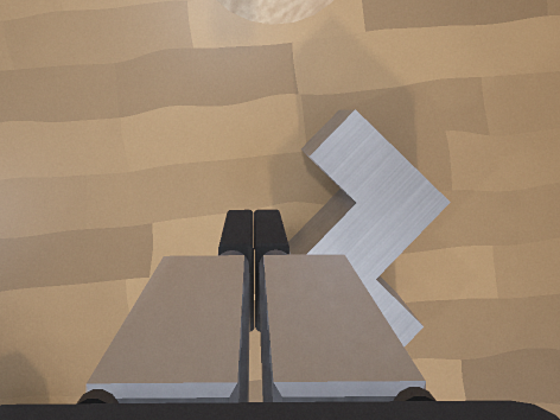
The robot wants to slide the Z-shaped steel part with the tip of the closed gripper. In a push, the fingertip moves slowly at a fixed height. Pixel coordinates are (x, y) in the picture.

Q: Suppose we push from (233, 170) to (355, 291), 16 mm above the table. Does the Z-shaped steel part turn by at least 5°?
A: Yes.
